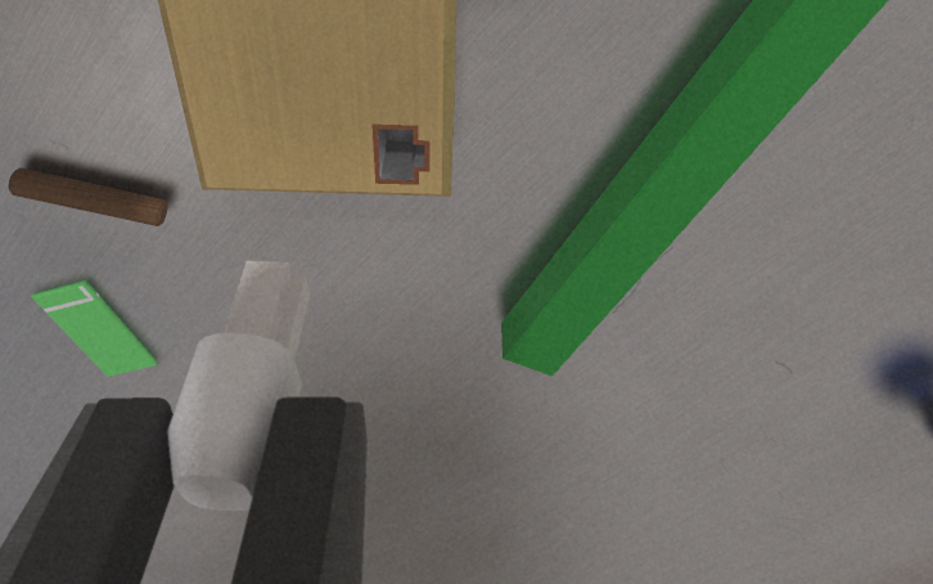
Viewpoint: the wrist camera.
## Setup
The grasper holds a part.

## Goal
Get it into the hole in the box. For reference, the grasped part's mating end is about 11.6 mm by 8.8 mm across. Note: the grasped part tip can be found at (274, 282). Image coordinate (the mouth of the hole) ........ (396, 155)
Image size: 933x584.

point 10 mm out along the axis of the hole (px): (391, 184)
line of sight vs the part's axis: 56.1°

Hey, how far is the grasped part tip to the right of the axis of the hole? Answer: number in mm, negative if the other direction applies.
-15.6

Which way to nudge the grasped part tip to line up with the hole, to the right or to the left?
right
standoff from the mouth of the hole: 33.4 mm

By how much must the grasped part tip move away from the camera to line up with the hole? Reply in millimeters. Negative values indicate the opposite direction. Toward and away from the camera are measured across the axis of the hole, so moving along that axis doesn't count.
-8.2
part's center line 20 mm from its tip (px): (243, 394)

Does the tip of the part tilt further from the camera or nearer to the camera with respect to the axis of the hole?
nearer

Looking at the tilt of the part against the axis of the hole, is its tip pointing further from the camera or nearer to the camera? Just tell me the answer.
nearer

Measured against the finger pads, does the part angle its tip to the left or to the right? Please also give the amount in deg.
3.2° right
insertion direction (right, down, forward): [-0.02, -0.60, 0.80]
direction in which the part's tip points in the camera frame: [0.03, -0.75, 0.66]
